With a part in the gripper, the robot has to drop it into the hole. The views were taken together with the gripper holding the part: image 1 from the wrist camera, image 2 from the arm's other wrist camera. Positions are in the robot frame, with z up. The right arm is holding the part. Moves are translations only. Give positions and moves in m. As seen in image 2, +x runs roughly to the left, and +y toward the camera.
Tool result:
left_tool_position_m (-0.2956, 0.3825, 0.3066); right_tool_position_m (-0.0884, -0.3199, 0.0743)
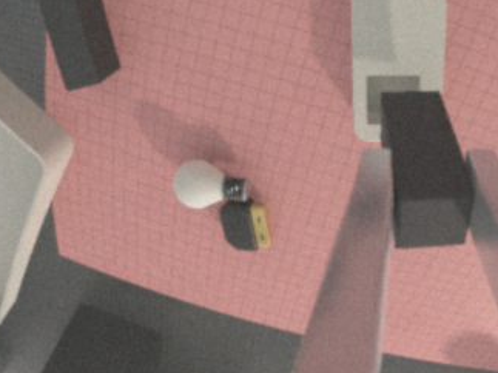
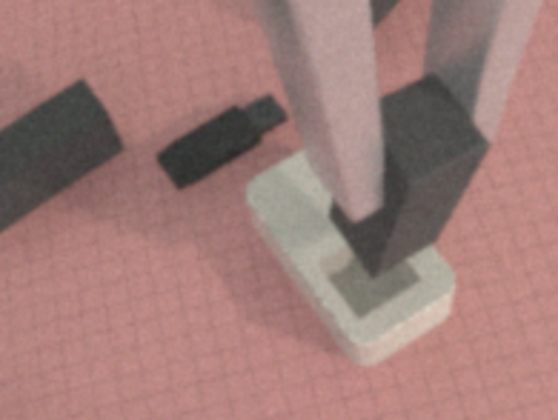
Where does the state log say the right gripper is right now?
(-0.0884, -0.3199, 0.0743)
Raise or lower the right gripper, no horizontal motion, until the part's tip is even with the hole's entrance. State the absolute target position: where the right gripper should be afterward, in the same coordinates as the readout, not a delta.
(-0.0884, -0.3199, 0.0574)
